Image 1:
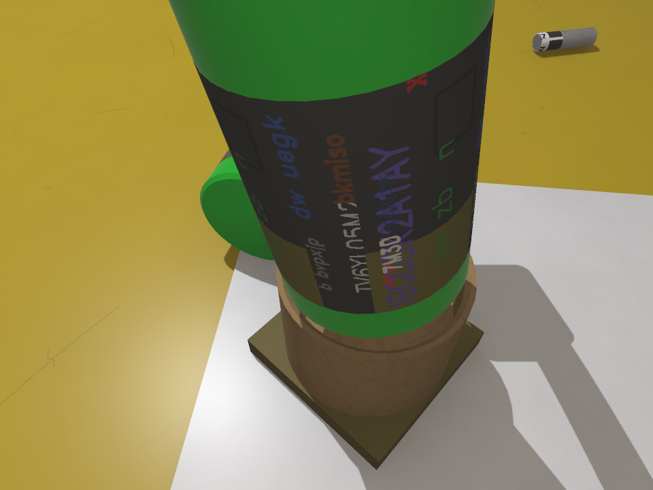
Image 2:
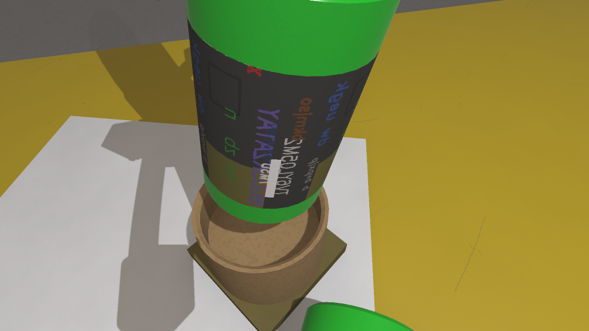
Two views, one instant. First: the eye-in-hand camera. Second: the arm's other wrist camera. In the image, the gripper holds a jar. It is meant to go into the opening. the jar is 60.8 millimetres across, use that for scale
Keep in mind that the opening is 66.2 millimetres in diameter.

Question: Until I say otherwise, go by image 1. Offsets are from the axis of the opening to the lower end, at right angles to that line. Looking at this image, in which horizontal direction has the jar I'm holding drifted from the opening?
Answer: To the left.
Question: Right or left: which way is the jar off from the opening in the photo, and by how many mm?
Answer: Left, 1.0 mm
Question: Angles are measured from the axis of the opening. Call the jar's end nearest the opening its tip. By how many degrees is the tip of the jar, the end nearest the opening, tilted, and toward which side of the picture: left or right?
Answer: 10° to the right
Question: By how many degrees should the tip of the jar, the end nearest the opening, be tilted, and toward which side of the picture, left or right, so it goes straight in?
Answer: 10° to the left
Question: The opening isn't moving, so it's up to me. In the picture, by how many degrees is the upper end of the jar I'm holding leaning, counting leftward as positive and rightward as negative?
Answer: 10°
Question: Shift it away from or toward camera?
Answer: Away
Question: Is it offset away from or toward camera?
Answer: Toward
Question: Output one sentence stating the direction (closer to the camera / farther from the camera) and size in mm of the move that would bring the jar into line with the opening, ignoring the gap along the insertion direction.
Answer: Move it 9.6 mm farther from the camera.
